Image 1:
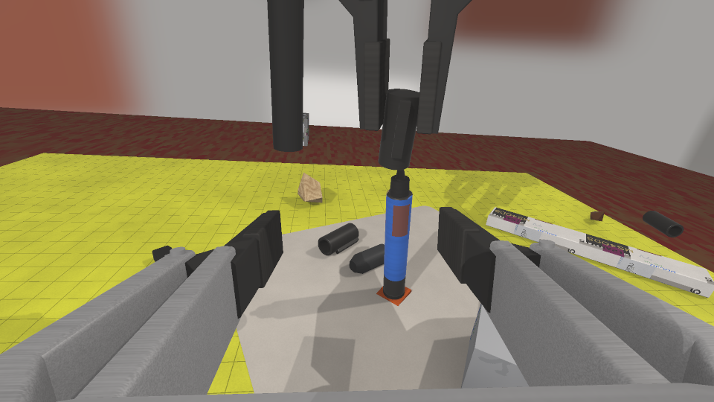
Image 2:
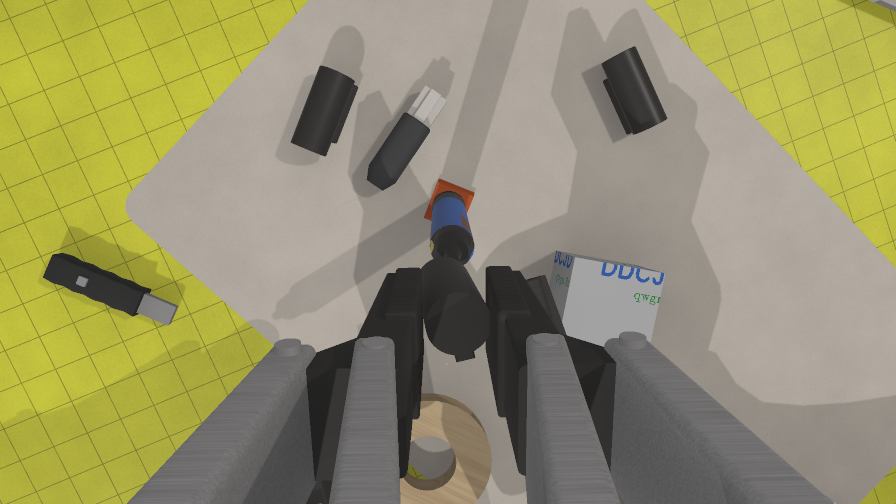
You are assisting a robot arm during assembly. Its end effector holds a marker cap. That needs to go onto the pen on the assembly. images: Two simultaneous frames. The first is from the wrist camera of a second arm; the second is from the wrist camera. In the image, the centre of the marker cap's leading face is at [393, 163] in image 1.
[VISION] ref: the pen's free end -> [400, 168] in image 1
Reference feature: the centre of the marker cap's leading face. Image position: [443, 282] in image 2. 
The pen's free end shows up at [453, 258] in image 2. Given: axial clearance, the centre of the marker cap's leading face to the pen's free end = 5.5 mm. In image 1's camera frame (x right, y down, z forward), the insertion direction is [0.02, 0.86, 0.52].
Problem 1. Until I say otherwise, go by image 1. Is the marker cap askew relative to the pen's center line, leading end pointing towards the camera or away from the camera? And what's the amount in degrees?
away, 1°
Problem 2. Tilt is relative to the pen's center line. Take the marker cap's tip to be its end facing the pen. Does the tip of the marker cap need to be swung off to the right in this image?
Yes.
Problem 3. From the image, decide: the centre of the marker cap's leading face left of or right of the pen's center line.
left
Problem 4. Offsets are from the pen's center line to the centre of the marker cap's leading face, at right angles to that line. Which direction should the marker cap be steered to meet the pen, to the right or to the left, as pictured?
It should be steered to the right.
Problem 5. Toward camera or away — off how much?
5.7 mm toward the camera.
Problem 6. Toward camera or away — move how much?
5.7 mm away from the camera.
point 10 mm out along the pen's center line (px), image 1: [401, 151]
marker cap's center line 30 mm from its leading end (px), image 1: [402, 105]
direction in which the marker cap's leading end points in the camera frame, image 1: [-0.08, 0.84, 0.54]
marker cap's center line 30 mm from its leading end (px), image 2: [455, 316]
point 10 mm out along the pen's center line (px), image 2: [453, 267]
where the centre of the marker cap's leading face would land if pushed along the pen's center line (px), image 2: [442, 277]
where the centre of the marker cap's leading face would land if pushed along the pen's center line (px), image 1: [393, 172]
